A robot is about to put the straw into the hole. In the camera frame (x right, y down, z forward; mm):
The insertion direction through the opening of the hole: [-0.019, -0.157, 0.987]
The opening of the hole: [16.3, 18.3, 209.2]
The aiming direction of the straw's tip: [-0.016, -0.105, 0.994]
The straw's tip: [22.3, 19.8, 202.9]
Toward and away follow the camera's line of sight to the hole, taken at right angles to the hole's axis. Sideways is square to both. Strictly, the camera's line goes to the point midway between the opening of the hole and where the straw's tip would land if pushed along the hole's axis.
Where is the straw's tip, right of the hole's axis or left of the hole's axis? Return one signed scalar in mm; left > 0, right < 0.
-5.1

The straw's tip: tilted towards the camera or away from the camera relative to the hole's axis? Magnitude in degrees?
away, 3°

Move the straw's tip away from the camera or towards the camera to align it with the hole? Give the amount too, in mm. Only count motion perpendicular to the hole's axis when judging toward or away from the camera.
towards, 2.8 mm
